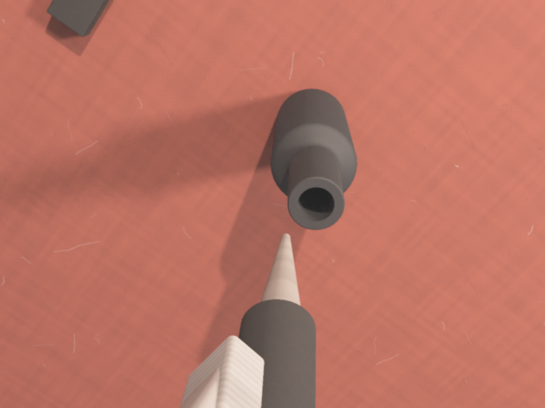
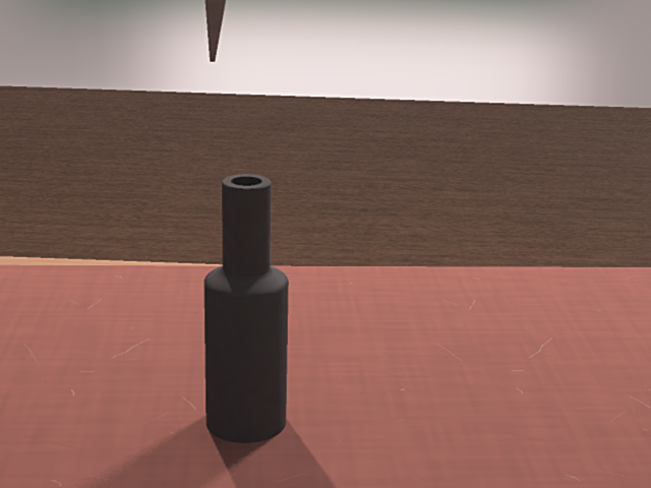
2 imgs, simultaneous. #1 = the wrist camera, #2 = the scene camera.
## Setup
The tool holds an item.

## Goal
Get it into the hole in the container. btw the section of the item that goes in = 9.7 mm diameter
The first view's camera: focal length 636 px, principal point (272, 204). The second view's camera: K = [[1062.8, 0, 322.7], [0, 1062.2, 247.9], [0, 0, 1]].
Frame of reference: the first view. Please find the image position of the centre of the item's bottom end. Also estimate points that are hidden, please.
(286, 237)
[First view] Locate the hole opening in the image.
(316, 204)
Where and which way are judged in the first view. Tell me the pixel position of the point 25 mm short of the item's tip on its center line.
(280, 302)
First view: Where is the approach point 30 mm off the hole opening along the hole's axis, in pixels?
(318, 247)
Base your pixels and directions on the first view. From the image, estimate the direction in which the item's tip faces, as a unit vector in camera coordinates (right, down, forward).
[0.06, -0.49, 0.87]
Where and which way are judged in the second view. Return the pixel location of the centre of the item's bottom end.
(212, 61)
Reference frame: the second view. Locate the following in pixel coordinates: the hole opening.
(246, 181)
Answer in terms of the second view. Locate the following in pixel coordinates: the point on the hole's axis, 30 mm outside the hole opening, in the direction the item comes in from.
(246, 97)
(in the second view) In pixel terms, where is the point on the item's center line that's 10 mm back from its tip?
(213, 32)
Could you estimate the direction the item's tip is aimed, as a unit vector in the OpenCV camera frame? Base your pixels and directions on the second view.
[-0.10, 0.88, 0.47]
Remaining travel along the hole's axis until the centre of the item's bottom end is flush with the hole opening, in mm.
42.2 mm
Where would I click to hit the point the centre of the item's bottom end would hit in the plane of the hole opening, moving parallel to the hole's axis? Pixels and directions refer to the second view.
(213, 179)
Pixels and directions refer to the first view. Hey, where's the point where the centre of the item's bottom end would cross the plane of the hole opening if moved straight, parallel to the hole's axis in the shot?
(289, 178)
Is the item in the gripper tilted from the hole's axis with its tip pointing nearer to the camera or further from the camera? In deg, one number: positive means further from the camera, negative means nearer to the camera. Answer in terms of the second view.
7
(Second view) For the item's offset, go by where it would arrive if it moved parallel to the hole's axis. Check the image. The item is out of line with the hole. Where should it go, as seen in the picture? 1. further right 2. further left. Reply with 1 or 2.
1
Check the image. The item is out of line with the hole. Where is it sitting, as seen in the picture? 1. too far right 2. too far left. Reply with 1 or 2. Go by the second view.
2
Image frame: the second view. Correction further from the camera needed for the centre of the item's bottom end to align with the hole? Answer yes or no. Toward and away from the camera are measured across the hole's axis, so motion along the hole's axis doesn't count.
no
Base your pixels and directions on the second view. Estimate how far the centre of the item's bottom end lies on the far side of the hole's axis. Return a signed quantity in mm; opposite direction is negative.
1.8
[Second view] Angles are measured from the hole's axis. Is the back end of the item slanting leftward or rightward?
It slants rightward.
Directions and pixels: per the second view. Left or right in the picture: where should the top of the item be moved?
Left
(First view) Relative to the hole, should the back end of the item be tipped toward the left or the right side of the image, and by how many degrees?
Toward the right side, 2 degrees
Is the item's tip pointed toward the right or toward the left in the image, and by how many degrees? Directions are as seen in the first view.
Toward the right, 2°
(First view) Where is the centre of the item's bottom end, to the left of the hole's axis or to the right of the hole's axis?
left
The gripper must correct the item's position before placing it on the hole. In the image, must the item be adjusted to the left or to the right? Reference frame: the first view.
To the right
